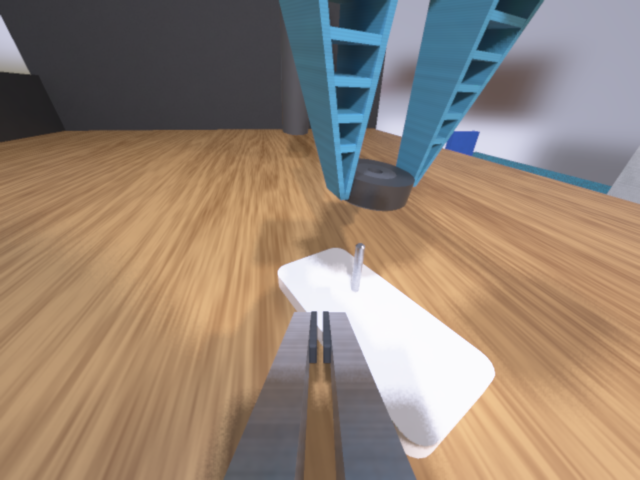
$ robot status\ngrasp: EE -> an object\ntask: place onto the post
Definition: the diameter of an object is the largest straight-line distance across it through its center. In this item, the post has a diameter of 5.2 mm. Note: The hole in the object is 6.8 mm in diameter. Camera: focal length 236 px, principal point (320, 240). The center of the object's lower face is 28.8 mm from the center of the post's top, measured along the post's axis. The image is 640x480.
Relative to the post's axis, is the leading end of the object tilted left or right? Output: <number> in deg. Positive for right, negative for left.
-8
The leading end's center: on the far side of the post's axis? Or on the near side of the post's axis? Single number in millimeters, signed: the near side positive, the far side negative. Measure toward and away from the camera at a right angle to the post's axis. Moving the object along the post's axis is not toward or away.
1.0
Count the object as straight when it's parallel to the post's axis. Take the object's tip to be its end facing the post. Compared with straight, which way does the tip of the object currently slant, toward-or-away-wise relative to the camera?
Away from the camera
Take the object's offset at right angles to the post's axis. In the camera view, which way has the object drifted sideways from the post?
To the right
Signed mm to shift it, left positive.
0.9 mm
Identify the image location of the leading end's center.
(368, 194)
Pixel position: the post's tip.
(360, 244)
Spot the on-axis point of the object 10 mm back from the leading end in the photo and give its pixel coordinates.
(374, 173)
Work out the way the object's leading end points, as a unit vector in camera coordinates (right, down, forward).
[-0.14, 0.81, 0.57]
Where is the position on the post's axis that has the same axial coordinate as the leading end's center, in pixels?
(366, 193)
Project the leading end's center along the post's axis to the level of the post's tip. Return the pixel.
(362, 245)
